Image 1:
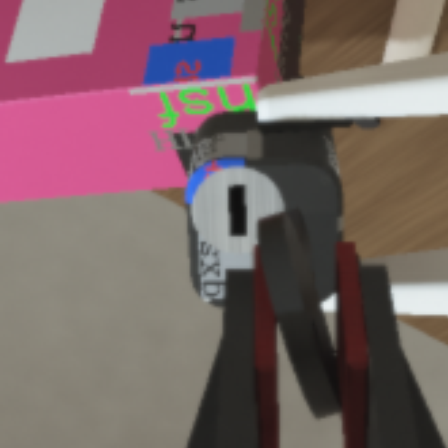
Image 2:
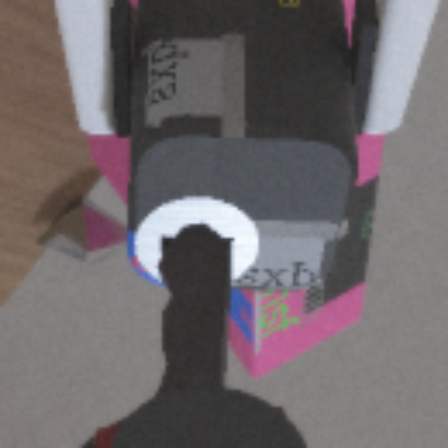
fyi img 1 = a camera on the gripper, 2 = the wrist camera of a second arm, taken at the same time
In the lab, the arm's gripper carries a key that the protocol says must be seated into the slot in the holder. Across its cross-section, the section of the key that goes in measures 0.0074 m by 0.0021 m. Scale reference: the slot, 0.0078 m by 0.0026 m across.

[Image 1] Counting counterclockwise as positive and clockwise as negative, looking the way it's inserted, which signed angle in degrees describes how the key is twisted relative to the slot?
16°

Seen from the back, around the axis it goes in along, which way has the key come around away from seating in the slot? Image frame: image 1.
Counterclockwise

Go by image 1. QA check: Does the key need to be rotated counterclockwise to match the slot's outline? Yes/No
No

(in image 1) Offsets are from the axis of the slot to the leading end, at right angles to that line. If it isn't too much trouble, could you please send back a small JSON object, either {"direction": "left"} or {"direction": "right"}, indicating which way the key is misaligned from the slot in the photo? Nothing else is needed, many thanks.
{"direction": "right"}

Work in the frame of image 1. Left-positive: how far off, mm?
-8.3 mm

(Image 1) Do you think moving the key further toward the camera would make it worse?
Yes

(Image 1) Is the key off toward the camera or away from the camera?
toward the camera

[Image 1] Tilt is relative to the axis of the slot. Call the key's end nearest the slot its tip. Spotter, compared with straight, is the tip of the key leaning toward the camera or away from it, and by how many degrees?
Away from the camera, 3°

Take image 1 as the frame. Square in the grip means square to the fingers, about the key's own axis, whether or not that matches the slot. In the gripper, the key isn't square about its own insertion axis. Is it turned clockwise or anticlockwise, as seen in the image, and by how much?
anticlockwise, 16°
